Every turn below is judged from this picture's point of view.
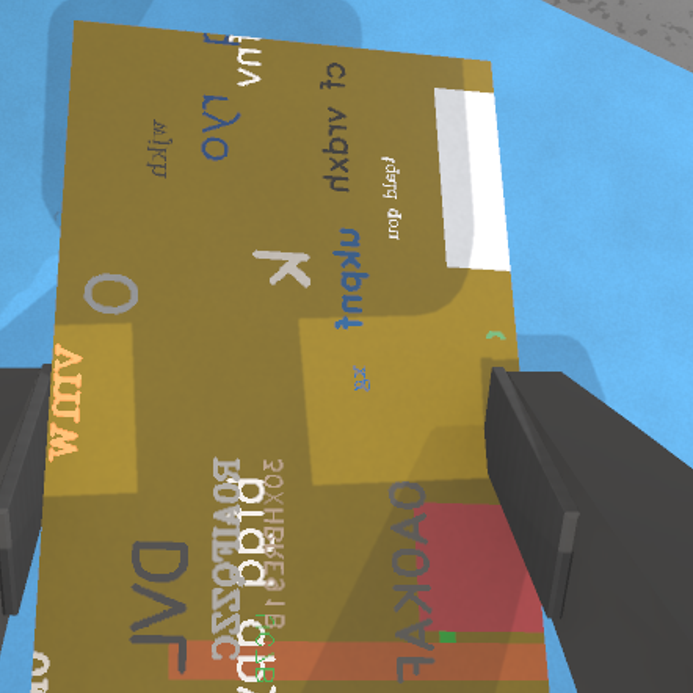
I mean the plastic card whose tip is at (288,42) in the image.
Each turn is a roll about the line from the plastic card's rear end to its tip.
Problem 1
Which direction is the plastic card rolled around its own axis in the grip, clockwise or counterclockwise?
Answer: clockwise

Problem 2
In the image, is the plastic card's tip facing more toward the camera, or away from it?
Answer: away

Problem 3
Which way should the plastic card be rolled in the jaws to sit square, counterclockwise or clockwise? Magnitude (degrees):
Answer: counterclockwise, 9.0°
